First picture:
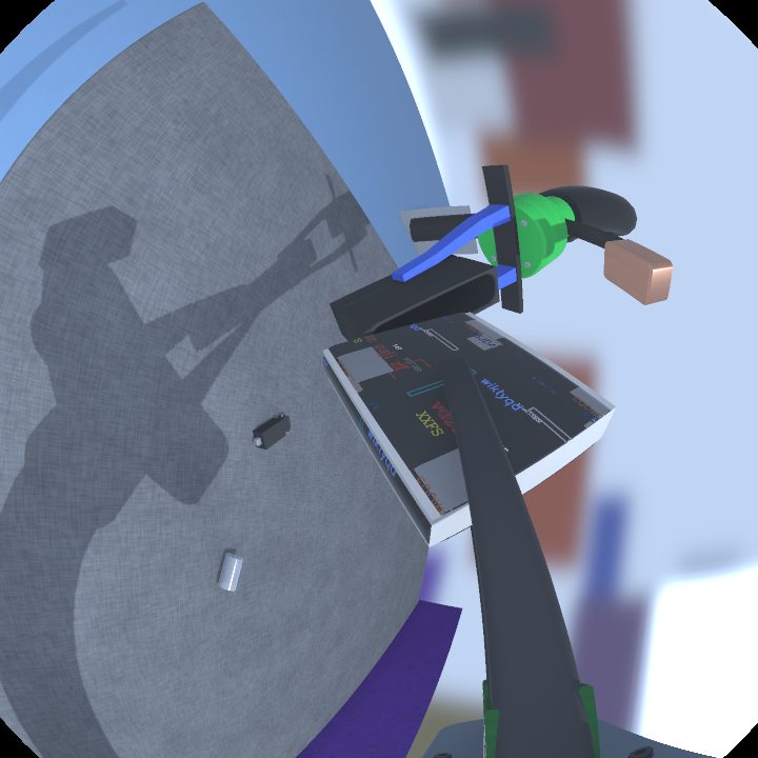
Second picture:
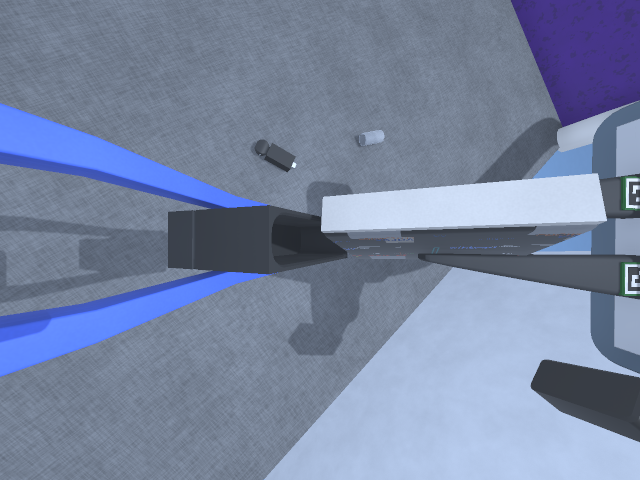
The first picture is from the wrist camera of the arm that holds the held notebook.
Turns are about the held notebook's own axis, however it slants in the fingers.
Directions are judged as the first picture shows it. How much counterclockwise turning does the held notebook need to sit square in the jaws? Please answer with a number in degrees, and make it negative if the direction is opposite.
+12
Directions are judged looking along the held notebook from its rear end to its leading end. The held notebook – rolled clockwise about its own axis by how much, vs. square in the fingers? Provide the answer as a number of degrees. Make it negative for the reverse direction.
+12
